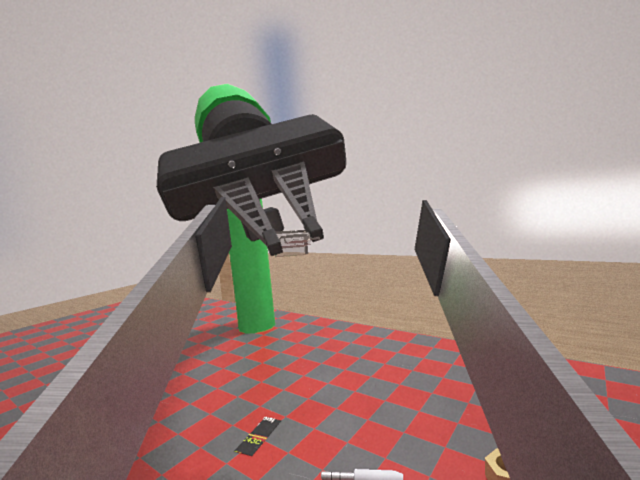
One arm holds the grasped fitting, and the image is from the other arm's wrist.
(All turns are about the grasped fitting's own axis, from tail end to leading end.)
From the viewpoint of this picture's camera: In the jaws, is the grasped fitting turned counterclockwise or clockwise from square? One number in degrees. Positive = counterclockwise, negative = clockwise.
-14.5
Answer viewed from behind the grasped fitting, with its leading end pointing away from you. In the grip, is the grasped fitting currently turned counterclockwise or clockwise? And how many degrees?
14.5° counterclockwise
